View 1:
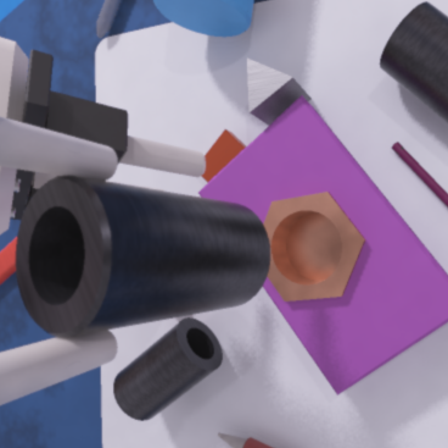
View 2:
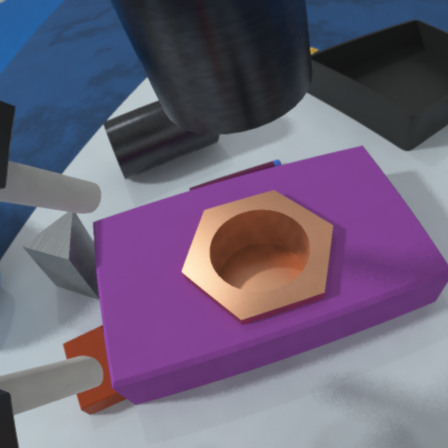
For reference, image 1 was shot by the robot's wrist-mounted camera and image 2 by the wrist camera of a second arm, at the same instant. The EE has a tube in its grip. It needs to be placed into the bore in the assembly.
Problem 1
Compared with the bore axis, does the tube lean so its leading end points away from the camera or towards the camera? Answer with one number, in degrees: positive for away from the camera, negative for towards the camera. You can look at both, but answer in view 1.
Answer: -10.9

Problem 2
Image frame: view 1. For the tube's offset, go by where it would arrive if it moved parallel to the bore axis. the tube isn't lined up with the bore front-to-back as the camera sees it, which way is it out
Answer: back, away from the camera

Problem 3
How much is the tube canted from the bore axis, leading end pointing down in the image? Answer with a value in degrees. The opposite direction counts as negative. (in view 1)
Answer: 3.1
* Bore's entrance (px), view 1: (305, 247)
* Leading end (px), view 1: (227, 254)
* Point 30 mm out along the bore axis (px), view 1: (287, 249)
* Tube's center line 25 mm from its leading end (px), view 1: (177, 254)
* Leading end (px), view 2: (234, 78)
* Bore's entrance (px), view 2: (259, 247)
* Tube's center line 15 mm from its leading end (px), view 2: (221, 31)
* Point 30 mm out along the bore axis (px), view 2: (254, 197)
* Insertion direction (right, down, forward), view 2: [0.05, 0.54, 0.84]
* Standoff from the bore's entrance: 80.9 mm
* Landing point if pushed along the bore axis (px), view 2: (256, 258)
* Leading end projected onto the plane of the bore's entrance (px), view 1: (296, 248)

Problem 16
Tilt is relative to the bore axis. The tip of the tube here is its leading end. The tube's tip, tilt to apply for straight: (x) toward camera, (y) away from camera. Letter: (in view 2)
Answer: x
